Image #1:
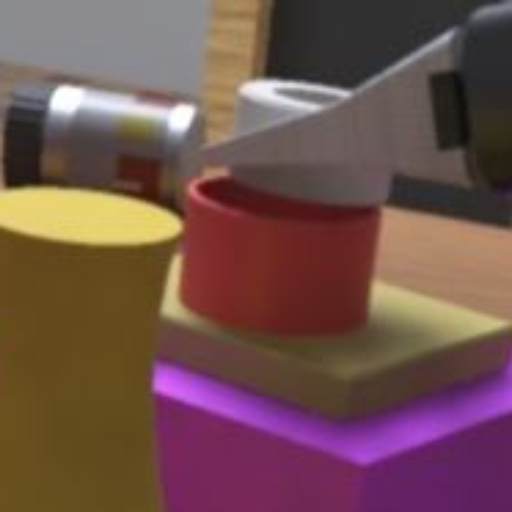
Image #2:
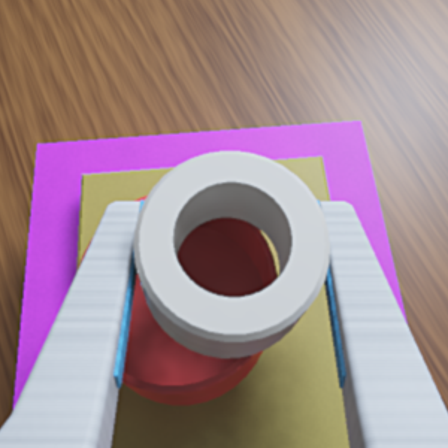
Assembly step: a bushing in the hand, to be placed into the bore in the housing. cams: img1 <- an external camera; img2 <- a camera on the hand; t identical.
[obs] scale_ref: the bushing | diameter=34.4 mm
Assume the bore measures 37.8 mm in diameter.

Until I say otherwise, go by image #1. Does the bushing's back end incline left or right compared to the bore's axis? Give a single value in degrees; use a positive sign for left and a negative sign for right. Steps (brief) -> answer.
Lower end at [307, 184]
10 mm back along its center line: [315, 137]
If it were straight, that would be at [313, 137]
The difference has a component of 2.0 px right
At about 4.78 px/mm, that's 2.0 / 4.78 = 0.4 mm
Its back end leans asin(0.4 / 10) = 2° that way, so its lower end points left
So: -2
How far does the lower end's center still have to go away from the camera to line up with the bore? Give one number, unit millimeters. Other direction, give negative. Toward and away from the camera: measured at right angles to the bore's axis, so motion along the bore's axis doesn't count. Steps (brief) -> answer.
Image #1: lower end at [307, 184], bore at [285, 198]
Image #2: lower end at [227, 266], bore at [176, 282]
Let g be the gap along the axis, d the offset away from image #1's camera, and s the offset to the right in image #1
s ≈ 4.2 mm
In image #1 it looks 3.3 mm out along the axis: 0.97 g + 0.23 d = 3.3
In image #2 it looks 10.5 mm across the axis (right is positive): 0.94 d + 0.35 s = 10.5
Solving: g = 1.1 mm, d = 9.6 mm
So: -9.6
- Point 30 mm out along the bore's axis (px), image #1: [303, 51]
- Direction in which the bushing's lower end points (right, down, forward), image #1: [-0.16, 0.91, 0.37]
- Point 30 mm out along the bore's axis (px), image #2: [161, 230]
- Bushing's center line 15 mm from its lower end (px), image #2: [231, 242]
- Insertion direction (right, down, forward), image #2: [0.00, 0.51, 0.86]
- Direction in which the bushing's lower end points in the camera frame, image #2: [-0.06, 0.50, 0.86]
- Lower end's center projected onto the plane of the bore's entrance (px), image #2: [227, 268]
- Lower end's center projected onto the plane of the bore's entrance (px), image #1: [306, 190]
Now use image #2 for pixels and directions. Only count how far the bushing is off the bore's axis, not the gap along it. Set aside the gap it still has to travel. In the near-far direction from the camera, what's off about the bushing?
It's too far from the camera.
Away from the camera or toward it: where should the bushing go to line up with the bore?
Toward it
